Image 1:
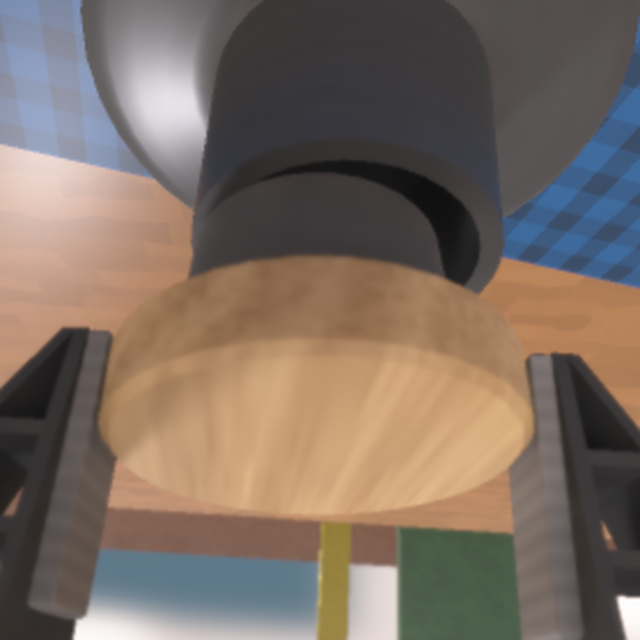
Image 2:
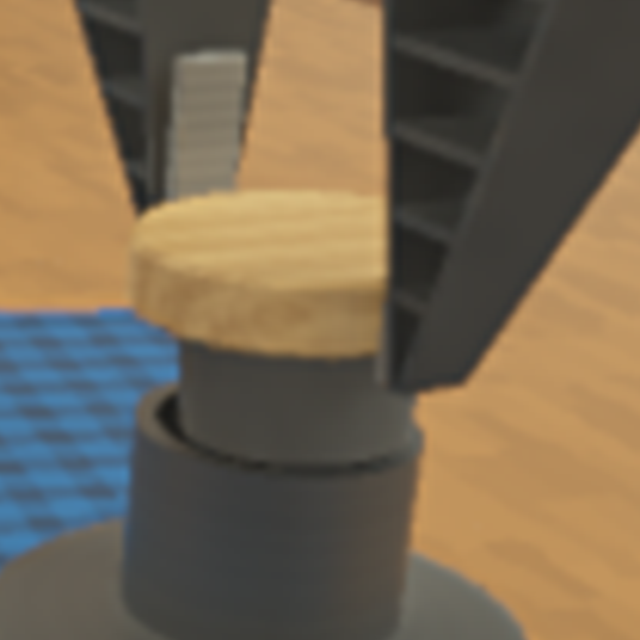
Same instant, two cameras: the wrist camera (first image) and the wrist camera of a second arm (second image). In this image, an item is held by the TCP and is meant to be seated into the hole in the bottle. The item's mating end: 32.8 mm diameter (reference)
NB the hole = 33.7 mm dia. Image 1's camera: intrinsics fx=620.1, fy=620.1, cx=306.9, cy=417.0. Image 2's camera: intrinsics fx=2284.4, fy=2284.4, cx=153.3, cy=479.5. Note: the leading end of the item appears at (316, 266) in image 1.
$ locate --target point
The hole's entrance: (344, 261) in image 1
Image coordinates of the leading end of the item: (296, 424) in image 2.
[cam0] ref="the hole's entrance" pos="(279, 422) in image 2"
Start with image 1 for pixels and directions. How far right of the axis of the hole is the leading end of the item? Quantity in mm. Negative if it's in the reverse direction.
-4
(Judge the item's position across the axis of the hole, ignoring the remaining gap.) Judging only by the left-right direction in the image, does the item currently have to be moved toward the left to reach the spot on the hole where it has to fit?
No
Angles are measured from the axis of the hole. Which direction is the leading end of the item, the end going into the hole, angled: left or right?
left
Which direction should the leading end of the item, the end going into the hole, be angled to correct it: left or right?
right
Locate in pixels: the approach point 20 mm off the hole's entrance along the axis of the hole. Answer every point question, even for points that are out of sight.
(339, 403)
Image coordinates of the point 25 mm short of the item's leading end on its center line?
(315, 447)
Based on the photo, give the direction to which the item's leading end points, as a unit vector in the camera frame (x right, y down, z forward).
[0.01, -0.91, 0.42]
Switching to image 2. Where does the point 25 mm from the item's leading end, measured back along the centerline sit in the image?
(305, 242)
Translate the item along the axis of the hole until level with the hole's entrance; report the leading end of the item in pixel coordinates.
(295, 431)
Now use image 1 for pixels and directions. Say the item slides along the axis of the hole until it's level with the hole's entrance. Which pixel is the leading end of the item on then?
(316, 260)
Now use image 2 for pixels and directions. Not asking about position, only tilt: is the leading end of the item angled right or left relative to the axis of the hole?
right
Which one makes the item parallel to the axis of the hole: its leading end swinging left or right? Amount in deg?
left, 3.2°
